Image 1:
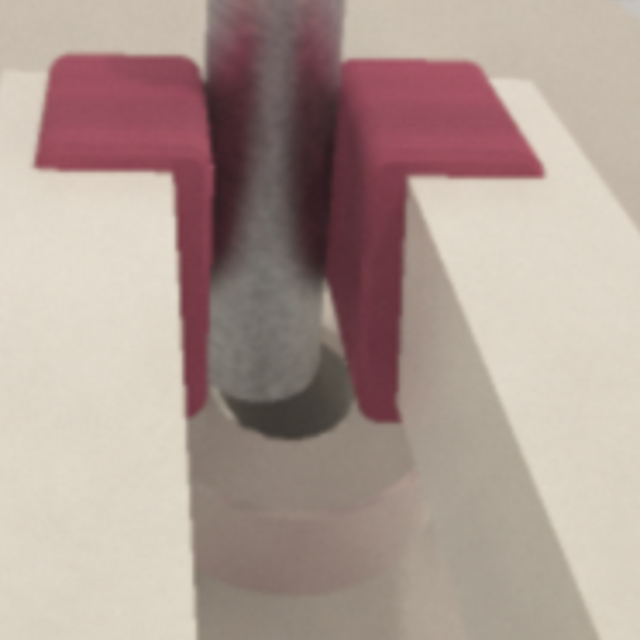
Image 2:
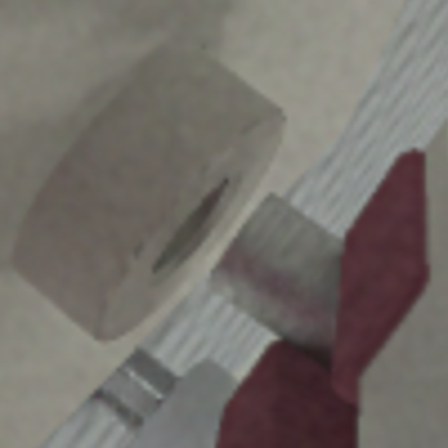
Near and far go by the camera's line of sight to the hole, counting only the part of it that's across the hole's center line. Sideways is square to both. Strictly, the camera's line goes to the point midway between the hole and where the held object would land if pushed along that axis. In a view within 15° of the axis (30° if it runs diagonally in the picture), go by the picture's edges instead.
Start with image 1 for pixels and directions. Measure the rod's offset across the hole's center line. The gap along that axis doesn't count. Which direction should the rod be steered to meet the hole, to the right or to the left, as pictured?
It should be steered to the right.
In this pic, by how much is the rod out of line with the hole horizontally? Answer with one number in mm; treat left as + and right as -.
+2 mm
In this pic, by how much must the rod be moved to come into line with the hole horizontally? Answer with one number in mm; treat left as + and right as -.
-2 mm
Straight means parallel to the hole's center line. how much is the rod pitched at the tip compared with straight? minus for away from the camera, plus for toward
+5°
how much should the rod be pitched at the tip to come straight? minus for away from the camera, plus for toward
-5°
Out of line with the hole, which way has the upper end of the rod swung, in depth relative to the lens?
Away from the lens
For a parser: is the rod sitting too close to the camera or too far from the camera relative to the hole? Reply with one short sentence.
It is too close to the camera.
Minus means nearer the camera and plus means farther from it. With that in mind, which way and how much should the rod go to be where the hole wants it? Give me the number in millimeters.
+1 mm
